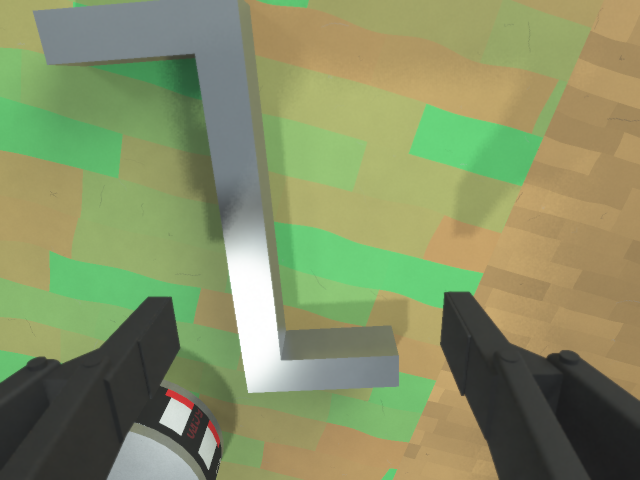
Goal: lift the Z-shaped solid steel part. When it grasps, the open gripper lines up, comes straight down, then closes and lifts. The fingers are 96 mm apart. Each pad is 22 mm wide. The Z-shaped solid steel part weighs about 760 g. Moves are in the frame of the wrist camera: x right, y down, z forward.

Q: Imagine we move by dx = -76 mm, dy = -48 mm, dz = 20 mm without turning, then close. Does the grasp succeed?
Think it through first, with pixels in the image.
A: Open fingertips: (6, 197) and (238, 191)
Their height above the table: 9 mm
Way in: a finger hits the Z-shaped solid steel part at (228, 173).
Answer: No.
